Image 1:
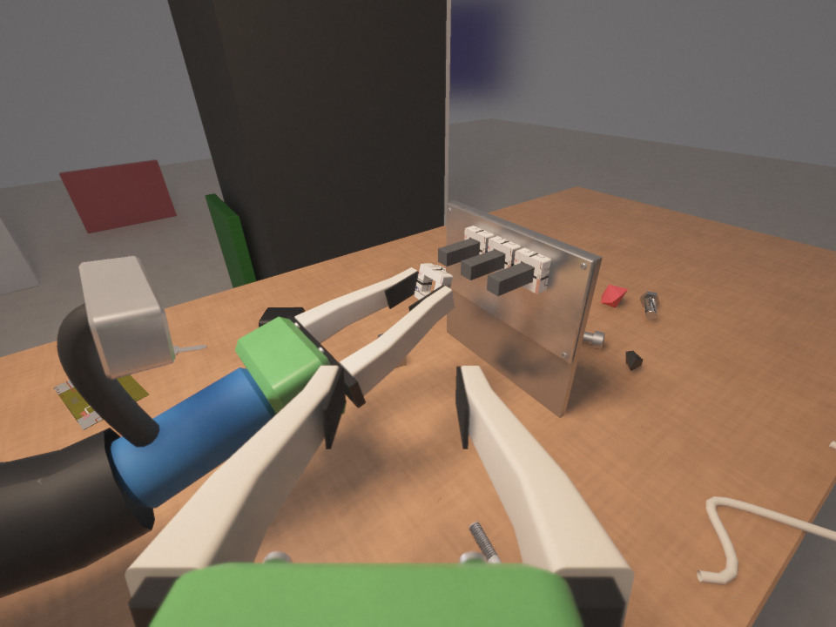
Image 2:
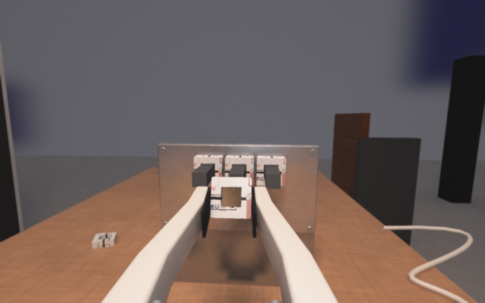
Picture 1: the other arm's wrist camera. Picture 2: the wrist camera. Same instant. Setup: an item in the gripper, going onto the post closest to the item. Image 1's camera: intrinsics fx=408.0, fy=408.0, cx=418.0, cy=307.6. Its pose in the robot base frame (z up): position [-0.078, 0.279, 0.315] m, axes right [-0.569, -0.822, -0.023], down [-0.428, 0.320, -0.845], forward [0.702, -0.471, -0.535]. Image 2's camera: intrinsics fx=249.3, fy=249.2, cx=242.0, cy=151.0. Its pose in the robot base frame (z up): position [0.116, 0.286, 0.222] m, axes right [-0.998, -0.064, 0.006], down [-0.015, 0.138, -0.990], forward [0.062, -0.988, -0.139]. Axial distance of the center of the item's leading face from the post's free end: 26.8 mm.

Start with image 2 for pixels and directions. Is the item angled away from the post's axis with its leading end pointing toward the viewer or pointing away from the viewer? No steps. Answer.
Away

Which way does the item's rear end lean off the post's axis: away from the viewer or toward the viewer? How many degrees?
Toward, 15 deg

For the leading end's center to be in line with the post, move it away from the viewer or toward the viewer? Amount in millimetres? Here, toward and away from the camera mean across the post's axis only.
Toward, 4 mm

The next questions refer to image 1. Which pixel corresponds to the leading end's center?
(437, 286)

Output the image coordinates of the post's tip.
(465, 270)

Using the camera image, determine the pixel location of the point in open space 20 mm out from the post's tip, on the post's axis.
(445, 278)

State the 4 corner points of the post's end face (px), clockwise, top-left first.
(461, 261), (471, 266), (470, 280), (460, 274)

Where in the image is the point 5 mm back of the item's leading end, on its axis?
(432, 286)

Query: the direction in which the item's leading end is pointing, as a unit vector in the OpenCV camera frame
[0.78, -0.09, 0.61]

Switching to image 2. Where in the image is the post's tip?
(235, 180)

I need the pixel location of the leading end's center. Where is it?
(232, 196)

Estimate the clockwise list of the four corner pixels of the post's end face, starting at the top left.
(228, 173), (243, 173), (243, 188), (228, 187)

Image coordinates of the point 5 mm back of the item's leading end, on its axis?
(231, 197)

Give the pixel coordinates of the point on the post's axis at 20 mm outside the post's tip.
(233, 187)

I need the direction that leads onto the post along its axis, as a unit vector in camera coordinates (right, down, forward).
[0.06, -0.14, 0.99]

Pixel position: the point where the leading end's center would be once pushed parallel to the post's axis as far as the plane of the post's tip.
(235, 186)

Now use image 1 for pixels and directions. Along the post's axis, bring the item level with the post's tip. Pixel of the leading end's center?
(465, 275)

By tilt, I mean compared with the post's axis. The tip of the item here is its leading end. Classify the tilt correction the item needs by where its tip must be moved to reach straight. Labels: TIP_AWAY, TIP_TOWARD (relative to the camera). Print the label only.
TIP_TOWARD

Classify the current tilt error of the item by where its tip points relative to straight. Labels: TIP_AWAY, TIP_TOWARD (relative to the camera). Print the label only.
TIP_AWAY

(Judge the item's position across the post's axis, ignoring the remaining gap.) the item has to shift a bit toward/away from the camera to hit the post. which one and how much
toward, 3 mm

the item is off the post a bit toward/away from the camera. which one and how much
away, 3 mm
